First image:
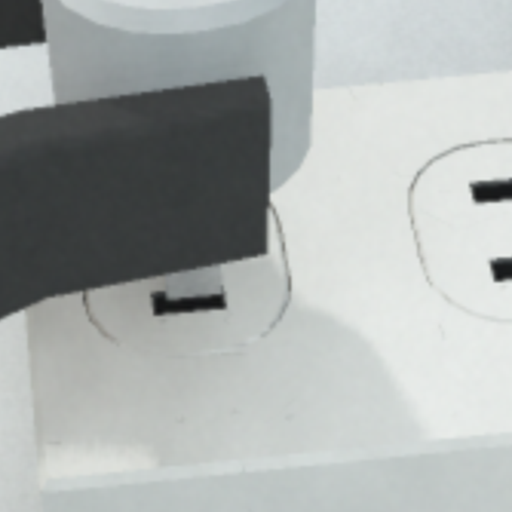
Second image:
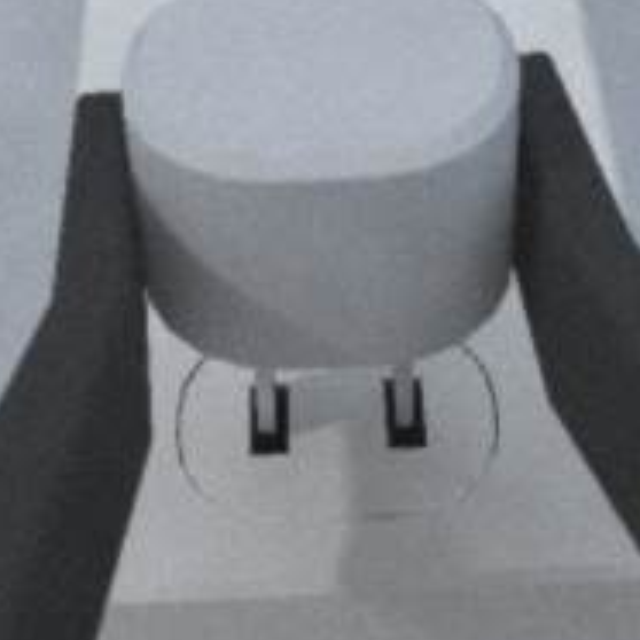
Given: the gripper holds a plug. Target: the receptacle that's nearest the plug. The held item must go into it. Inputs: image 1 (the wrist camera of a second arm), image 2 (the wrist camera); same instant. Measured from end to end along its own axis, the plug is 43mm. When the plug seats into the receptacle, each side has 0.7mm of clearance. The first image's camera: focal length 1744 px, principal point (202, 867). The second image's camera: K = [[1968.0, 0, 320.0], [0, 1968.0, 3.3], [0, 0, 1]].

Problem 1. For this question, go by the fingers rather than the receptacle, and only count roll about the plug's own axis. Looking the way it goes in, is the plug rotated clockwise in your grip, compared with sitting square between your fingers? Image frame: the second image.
Yes
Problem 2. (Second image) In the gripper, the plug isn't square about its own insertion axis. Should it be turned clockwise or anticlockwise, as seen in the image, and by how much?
anticlockwise, 4.1°
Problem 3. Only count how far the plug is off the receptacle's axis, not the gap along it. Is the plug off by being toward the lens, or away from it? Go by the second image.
Away from the lens, 0.7 mm.
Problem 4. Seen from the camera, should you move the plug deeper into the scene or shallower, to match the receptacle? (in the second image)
Shallower
